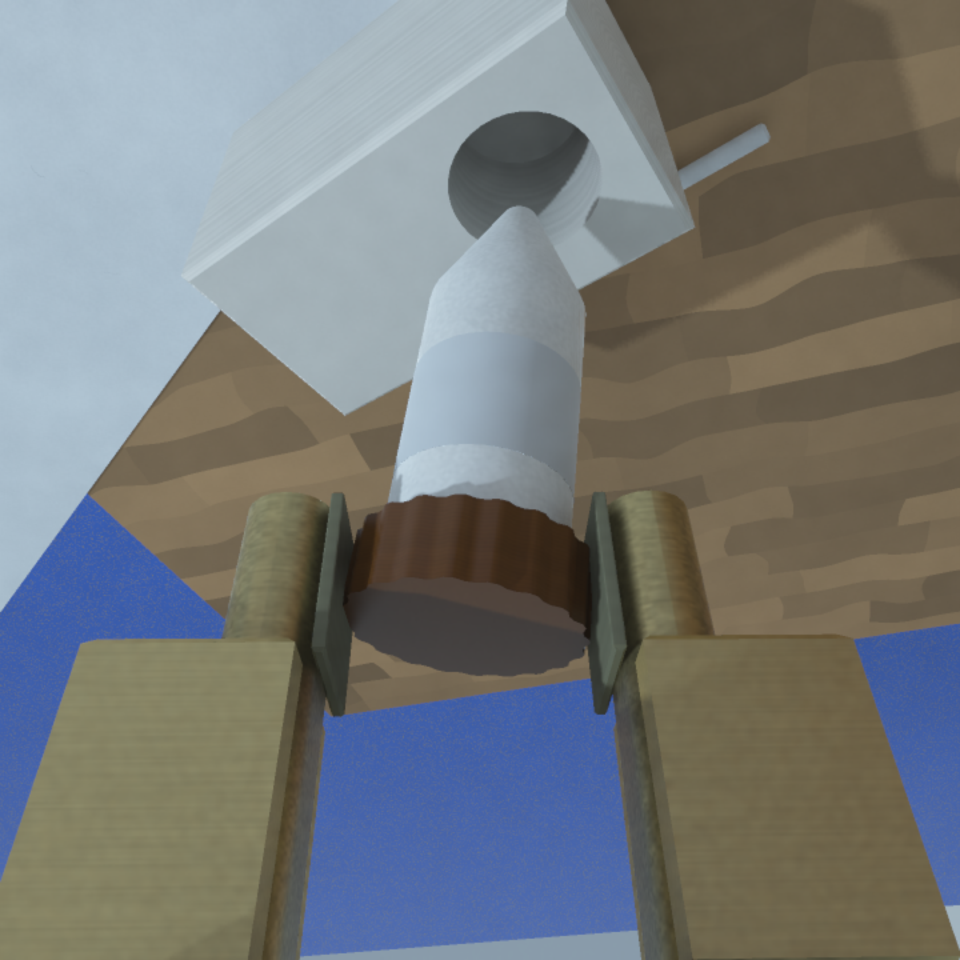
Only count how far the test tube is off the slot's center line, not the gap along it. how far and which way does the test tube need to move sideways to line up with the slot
1 mm right
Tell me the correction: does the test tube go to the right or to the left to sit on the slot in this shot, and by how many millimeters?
To the right, 1 millimeter
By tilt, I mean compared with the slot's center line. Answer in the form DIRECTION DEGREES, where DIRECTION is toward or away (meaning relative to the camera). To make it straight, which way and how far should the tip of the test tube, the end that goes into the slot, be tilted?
away 7
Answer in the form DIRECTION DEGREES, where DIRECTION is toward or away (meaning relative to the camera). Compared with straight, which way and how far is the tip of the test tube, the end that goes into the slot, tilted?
toward 7
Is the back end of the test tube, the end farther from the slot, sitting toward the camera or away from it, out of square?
Away from it
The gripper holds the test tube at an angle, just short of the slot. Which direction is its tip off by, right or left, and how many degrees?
Right, 8 degrees
